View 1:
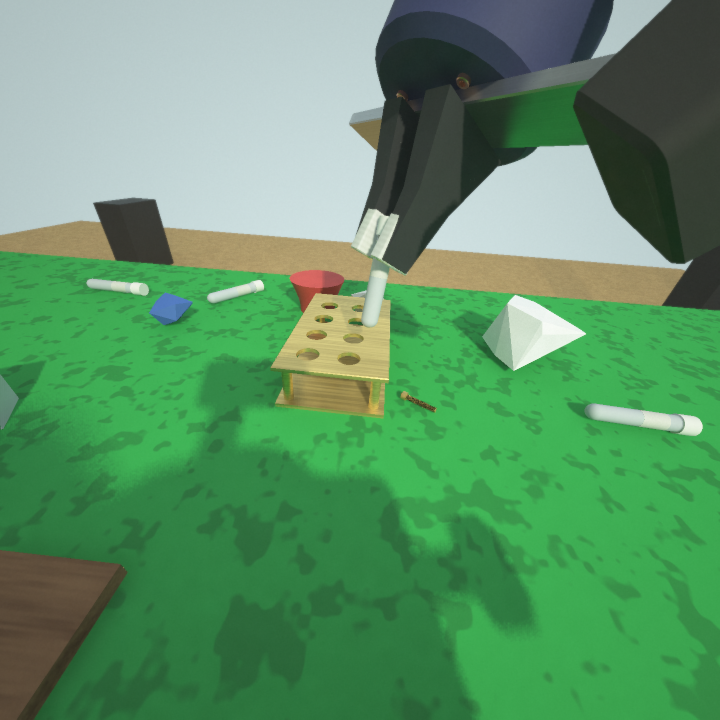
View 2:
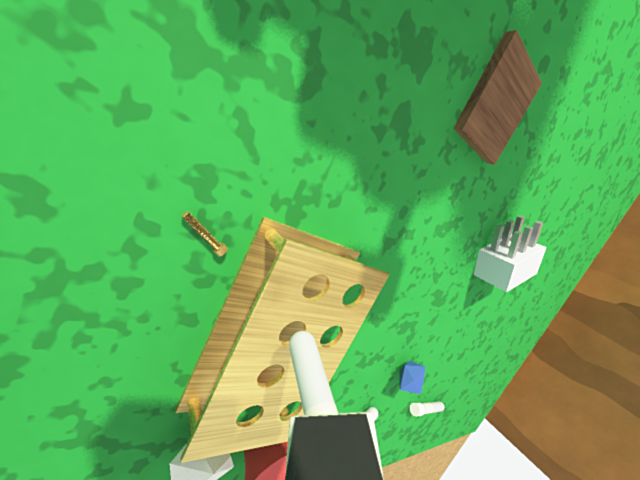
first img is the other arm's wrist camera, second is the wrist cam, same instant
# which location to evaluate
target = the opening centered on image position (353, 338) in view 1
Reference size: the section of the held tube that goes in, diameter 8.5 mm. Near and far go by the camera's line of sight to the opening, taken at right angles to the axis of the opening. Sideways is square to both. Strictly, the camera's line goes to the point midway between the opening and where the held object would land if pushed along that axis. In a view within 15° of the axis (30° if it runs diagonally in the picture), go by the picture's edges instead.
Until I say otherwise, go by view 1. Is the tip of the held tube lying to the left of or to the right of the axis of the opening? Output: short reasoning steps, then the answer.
Tip at (367, 327), opening at (353, 338)
Gap along the axis ≈ 11.9 mm
Pushed straight in, it lands at (366, 347)
Its miss has a component of 13.4 px to the right
Scale that way ≈ 1.86 px/mm
Offset = 13.4 / 1.86 = 7.2 mm
Answer: right
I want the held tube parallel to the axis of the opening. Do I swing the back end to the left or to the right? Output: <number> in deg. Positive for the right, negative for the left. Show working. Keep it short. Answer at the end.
Tip at (367, 327)
20 mm back along its center line: (376, 287)
If it were straight, that would be at (371, 288)
The difference has a component of 5.3 px to the right
At about 2.12 px/mm, that's 5.3 / 2.12 = 2.5 mm
Its back end leans asin(2.5 / 20) = 7° that way, so its tip points to the left
Answer: -7
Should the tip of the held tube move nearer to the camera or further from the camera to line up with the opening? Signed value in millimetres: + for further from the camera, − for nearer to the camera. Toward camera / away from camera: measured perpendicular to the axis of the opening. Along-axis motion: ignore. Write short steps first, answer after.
View 1: tip at (367, 327), opening at (353, 338)
View 2: tip at (299, 334), opening at (292, 333)
Let g be the gap along the axis, d the offset away from view 1's camera, and s the offset to the right in view 1
s ≈ 7.2 mm
In view 1 it looks 6.0 mm out along the axis: 0.87 g + 0.49 d - 0.01 s = 6.0
In view 2 it looks 1.7 mm across the axis (right is positive): -0.74 d - 0.67 s = 1.7
Solving: g = 11.9 mm, d = -8.8 mm
Answer: 8.8
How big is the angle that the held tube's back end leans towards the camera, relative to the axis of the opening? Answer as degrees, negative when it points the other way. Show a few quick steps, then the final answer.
If it were straight, the held tube would be seen about 63° from end-on
It's seen about 77° from end-on
Its back end leans 77 - 63 = 14° further from the camera, so its tip points nearer to the camera
Answer: -14
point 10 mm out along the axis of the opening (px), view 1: (354, 321)
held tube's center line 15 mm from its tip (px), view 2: (310, 376)
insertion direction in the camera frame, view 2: [-0.49, -0.40, 0.78]
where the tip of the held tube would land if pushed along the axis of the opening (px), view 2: (285, 313)
